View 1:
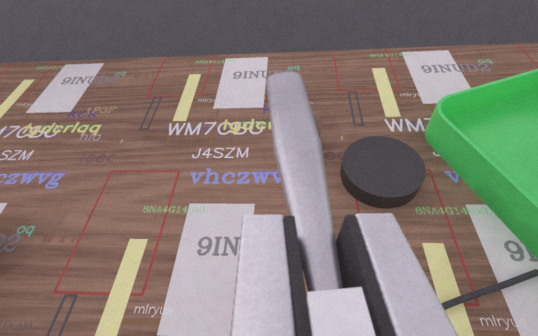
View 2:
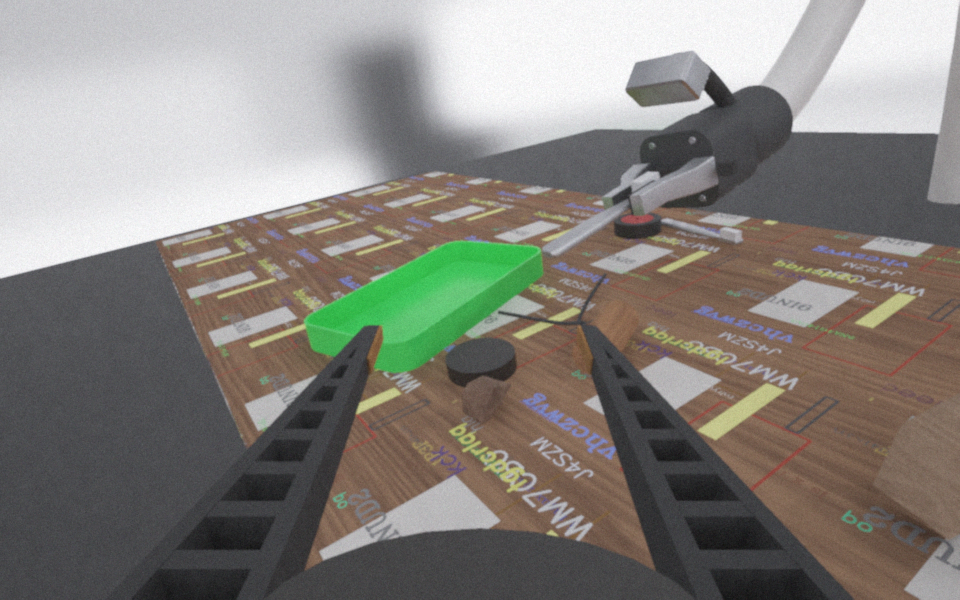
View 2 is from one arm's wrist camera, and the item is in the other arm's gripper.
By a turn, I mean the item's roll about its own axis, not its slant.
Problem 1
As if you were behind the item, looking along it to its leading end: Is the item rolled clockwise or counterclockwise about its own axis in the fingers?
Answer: counterclockwise
